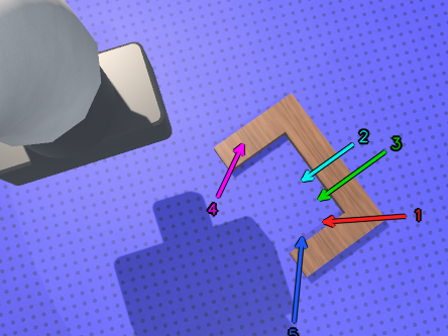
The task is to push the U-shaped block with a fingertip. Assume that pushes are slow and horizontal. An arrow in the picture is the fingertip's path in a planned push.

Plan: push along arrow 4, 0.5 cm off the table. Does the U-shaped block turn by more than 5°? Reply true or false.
true
